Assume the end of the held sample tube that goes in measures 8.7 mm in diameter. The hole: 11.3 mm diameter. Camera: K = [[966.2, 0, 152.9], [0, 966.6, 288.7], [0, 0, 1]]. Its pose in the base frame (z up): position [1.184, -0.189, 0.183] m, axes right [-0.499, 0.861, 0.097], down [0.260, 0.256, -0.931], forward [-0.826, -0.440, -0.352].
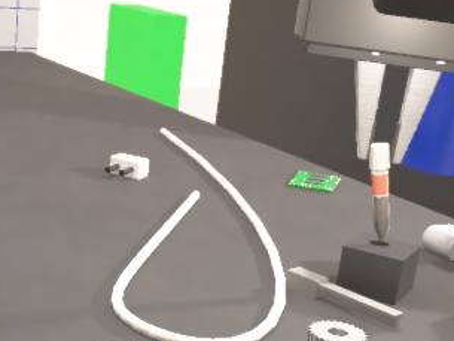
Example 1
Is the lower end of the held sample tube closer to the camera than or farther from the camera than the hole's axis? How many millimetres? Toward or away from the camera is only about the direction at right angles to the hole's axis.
Hard to tell from this view: probably between 6 mm closer and 7 mm farther. A closer look or another angle would help.

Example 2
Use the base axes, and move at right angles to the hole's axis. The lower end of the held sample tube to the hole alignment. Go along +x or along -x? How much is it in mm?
Unclear from this view: probably between 7 mm -x and 3 mm +x. A closer look or another angle would help.

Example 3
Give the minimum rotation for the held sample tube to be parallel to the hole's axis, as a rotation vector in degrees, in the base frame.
[-11, -5, 0]

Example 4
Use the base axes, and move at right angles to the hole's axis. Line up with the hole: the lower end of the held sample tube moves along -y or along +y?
-y

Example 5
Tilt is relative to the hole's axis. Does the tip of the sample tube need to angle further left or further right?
Further left

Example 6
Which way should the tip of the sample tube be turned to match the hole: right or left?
Left
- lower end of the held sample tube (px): x=382, y=241
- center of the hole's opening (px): x=379, y=243
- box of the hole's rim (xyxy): [369, 240, 389, 246]
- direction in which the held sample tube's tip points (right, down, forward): [0.11, 0.94, 0.33]
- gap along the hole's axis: 2 mm
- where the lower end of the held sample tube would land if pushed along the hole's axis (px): x=381, y=245
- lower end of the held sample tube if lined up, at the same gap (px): x=379, y=239
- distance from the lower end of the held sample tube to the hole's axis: 3 mm
